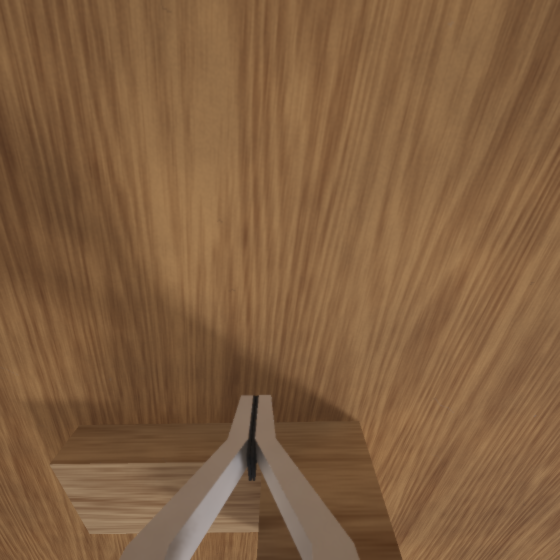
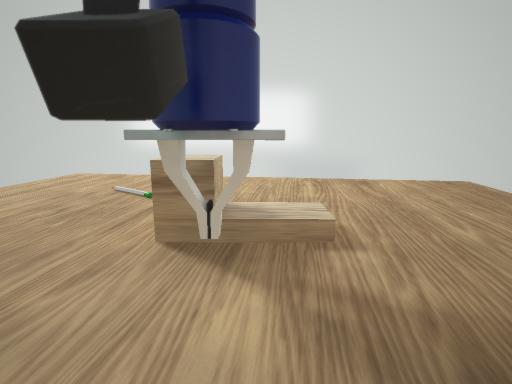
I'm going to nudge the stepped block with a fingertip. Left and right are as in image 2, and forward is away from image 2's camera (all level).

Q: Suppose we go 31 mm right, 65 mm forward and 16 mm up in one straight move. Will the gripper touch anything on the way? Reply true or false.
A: true
